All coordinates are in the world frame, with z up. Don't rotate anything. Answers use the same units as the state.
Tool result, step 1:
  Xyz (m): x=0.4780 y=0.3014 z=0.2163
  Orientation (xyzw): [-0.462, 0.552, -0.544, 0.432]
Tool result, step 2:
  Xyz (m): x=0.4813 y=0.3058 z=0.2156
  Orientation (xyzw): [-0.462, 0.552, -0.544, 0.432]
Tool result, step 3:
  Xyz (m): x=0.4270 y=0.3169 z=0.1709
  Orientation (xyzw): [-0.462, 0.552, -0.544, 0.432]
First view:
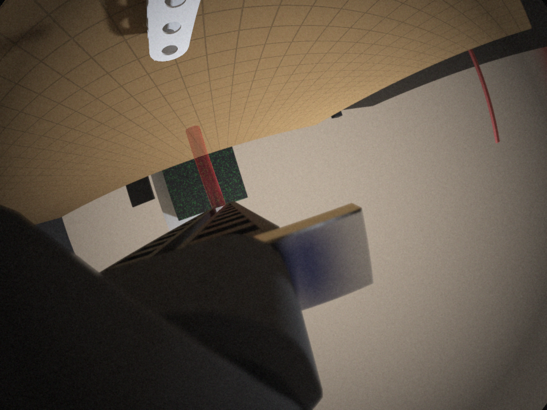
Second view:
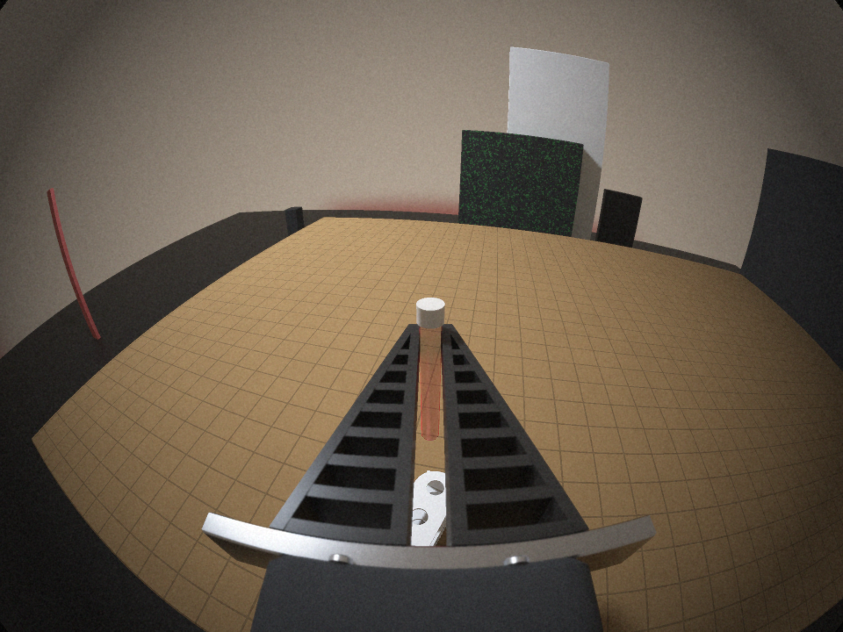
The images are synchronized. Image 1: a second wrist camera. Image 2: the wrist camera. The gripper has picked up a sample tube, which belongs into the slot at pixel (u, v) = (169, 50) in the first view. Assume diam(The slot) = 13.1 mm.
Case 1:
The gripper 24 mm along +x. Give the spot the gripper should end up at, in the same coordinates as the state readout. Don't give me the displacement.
x=0.4510 y=0.3169 z=0.1709

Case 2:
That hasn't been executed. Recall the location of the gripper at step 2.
x=0.4813 y=0.3058 z=0.2156
